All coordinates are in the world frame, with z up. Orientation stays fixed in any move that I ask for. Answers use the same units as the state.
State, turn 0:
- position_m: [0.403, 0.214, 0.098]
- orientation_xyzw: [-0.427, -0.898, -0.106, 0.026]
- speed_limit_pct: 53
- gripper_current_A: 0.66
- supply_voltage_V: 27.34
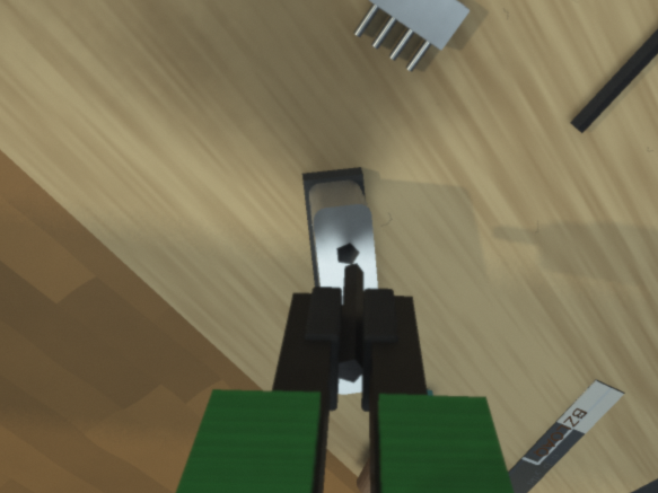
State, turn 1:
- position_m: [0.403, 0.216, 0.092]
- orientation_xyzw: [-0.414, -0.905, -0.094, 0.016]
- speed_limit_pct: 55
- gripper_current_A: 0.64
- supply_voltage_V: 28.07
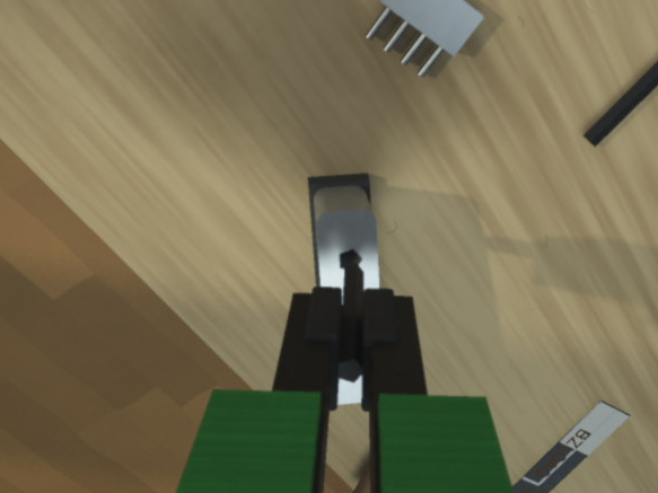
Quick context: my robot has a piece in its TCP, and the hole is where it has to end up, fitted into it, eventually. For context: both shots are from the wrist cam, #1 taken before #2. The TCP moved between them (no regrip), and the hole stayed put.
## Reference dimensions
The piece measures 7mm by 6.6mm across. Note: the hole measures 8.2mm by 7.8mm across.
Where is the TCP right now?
[0.403, 0.216, 0.092]
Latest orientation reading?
[-0.414, -0.905, -0.094, 0.016]
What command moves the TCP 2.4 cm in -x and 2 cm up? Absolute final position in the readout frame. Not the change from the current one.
[0.379, 0.216, 0.112]
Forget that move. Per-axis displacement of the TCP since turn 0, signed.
[0.000, 0.002, -0.006]
